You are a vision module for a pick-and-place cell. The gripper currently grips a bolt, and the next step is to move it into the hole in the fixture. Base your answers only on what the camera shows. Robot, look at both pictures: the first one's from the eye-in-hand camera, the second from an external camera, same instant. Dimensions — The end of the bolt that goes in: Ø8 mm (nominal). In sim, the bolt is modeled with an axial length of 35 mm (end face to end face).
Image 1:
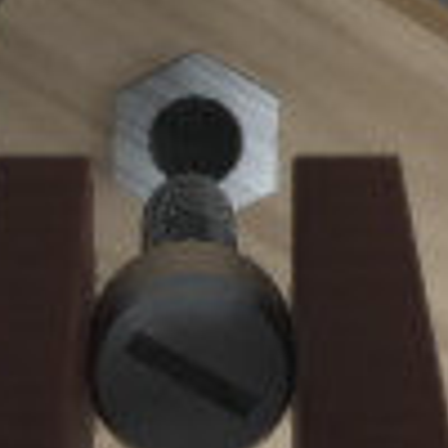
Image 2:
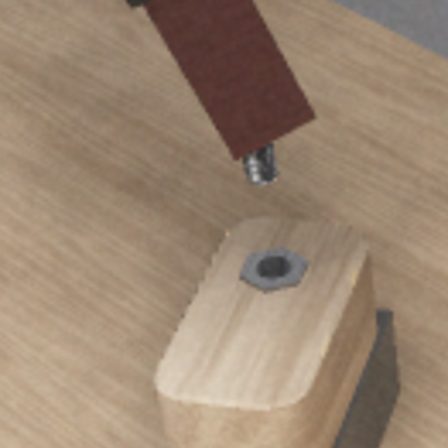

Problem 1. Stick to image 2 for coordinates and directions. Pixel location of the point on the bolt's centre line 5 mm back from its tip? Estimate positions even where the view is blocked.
(259, 160)
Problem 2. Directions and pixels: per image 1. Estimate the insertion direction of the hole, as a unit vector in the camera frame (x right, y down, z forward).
[0.00, -0.18, 0.98]
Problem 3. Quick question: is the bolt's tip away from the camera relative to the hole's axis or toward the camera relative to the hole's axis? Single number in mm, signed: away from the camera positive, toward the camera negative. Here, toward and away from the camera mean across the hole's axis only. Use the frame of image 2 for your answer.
0.3
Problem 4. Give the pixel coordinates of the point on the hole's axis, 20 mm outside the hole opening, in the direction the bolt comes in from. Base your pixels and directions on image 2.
(265, 203)
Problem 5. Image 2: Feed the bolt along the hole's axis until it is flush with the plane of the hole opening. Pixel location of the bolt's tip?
(274, 266)
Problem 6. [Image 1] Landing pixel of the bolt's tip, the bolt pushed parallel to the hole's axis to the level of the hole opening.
(192, 139)
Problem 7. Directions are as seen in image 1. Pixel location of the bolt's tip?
(188, 216)
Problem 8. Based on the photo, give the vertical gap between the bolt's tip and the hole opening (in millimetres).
27.7 mm
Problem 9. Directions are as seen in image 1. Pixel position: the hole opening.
(195, 142)
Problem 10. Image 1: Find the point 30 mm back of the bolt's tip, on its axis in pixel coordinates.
(191, 347)
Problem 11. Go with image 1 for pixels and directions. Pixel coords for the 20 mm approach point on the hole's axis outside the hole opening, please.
(193, 195)
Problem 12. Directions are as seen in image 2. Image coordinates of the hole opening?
(273, 267)
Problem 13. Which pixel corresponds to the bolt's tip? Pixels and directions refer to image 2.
(262, 176)
